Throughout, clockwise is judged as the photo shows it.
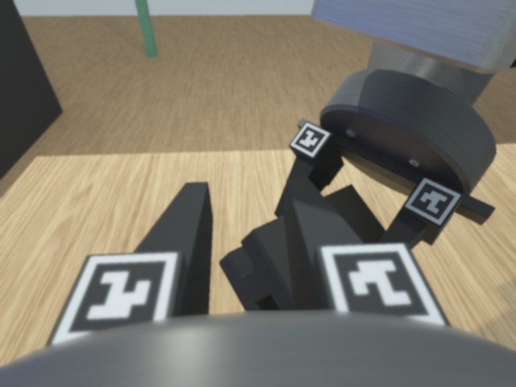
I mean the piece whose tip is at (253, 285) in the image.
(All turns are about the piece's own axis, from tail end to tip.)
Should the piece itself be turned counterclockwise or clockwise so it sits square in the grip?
counterclockwise
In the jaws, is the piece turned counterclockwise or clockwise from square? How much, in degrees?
clockwise, 26.6°
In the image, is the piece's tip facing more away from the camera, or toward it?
toward
